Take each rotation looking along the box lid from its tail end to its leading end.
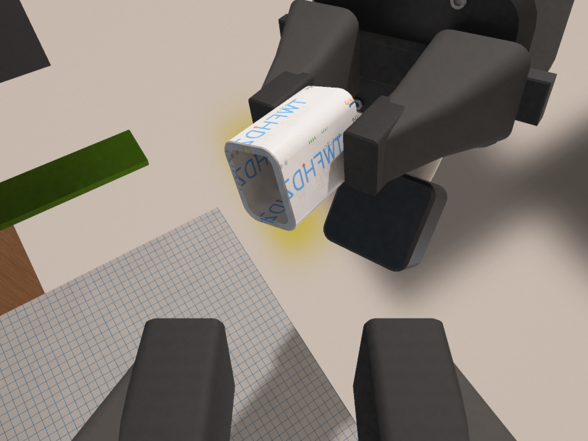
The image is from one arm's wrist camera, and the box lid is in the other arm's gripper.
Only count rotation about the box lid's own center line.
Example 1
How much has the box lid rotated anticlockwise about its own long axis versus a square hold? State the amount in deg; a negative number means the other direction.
-12
